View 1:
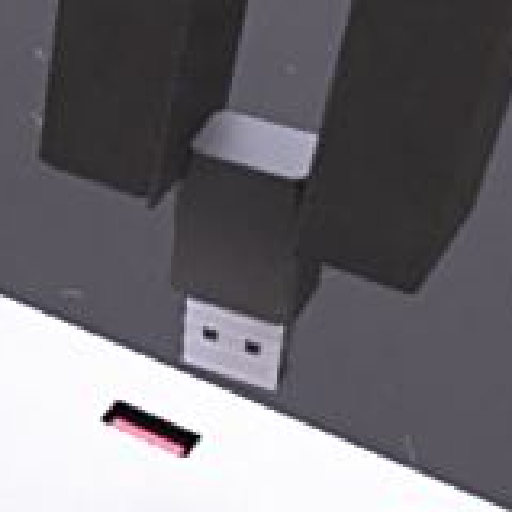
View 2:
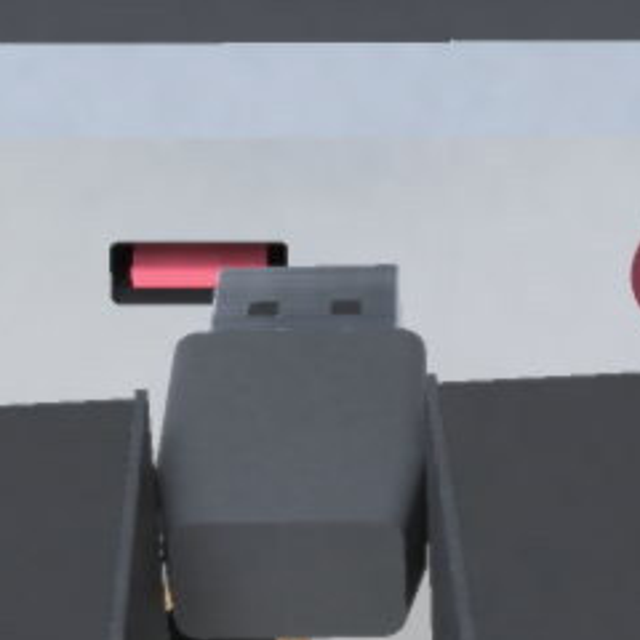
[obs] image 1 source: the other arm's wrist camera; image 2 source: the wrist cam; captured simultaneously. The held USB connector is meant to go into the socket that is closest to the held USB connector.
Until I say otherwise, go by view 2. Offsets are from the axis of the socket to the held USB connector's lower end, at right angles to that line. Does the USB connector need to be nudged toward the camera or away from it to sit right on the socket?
Away from it
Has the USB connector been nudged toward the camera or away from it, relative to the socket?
Toward it
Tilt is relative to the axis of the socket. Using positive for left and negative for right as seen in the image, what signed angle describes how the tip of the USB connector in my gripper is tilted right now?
-3.2°
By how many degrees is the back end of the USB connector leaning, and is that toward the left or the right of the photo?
3.2°, toward the left.
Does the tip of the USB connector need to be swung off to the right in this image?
No.
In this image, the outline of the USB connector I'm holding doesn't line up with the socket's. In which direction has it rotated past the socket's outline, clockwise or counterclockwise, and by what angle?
Counterclockwise, 2.9°.
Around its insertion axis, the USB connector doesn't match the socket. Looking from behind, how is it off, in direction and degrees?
Counter-clockwise by 2.9°
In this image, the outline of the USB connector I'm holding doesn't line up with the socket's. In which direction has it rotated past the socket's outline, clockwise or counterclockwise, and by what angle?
Counterclockwise, 2.9°.
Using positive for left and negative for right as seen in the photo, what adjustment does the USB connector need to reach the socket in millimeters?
+8 mm
